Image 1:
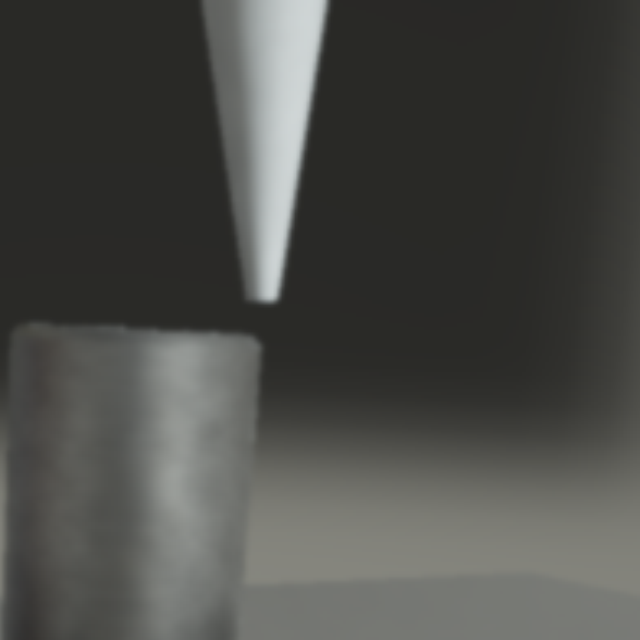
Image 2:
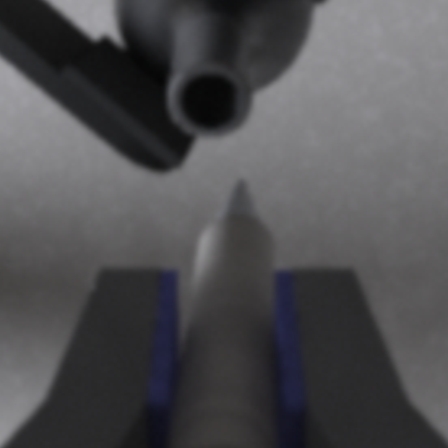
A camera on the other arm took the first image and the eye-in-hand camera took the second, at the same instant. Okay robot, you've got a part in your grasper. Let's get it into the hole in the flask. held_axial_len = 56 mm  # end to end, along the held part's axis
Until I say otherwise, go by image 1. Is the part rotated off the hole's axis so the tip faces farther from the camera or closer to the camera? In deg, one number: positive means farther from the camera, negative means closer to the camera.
7
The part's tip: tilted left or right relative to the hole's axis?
Right
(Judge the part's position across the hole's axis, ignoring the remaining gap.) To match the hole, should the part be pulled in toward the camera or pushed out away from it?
Pulled in
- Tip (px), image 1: [261, 299]
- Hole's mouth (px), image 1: [136, 330]
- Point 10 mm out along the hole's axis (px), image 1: [150, 67]
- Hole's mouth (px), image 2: [210, 101]
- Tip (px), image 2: [241, 184]
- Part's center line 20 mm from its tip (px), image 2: [236, 259]
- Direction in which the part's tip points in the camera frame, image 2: [0.04, -0.17, 0.98]
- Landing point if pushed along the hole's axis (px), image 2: [241, 177]
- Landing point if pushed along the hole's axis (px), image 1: [259, 334]
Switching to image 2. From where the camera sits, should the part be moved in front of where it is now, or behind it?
in front
